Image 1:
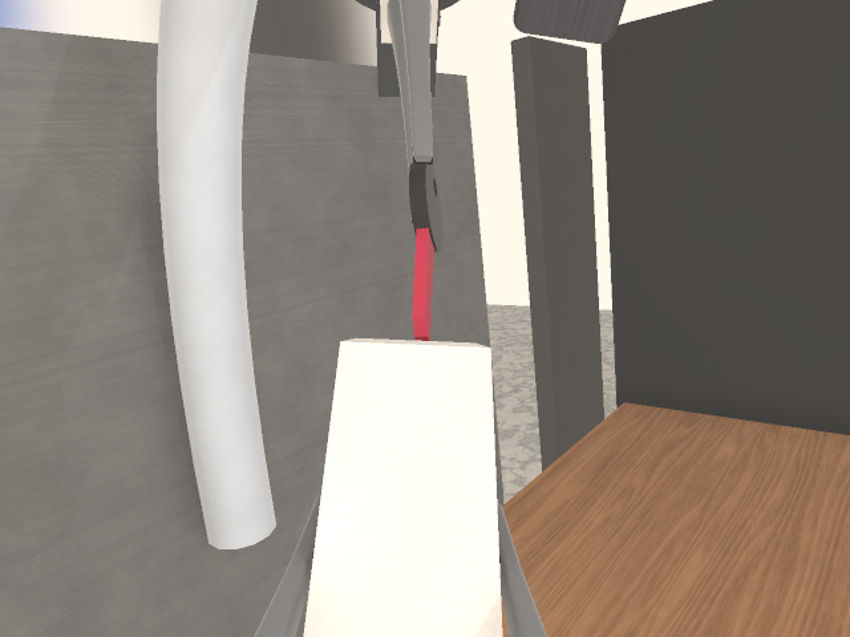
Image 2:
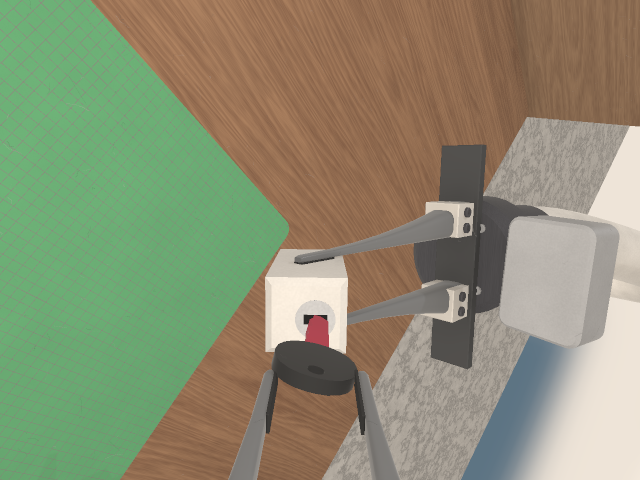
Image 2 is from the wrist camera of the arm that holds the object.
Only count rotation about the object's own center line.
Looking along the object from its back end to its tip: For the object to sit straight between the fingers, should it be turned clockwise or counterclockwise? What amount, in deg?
14° counterclockwise

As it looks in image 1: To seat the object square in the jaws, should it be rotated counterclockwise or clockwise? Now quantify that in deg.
14° clockwise

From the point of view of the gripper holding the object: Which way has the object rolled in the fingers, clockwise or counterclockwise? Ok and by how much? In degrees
14° clockwise

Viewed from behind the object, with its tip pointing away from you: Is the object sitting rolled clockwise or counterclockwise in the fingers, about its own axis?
clockwise
